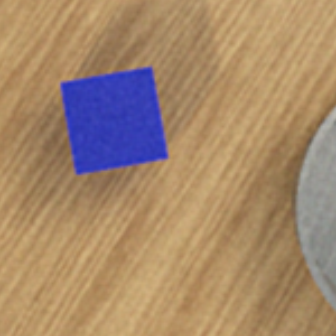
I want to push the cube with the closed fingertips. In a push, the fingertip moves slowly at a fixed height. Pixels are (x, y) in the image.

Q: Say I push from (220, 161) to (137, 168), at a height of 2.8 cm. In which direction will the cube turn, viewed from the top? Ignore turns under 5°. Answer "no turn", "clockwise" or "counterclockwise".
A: clockwise

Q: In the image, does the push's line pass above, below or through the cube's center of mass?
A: Below it

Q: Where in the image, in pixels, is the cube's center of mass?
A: (113, 122)

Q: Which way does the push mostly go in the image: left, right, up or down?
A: left
